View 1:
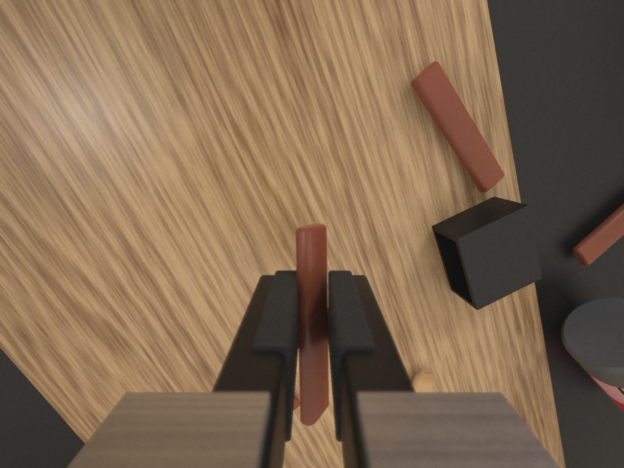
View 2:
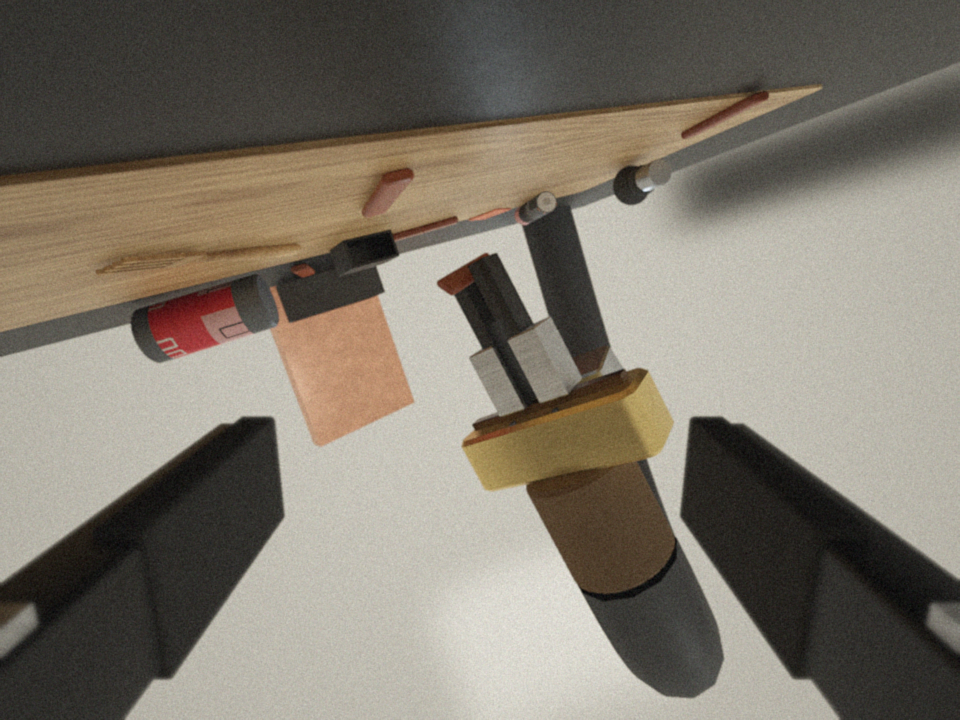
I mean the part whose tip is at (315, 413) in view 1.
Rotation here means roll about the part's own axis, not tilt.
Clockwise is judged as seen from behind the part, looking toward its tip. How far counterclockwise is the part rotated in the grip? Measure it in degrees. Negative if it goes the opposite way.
-29

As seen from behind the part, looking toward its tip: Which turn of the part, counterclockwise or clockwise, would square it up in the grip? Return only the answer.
counterclockwise

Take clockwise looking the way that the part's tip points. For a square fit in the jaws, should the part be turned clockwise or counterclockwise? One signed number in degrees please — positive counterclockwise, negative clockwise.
29

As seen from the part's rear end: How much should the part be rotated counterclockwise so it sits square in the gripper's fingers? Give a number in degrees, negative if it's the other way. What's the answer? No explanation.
29
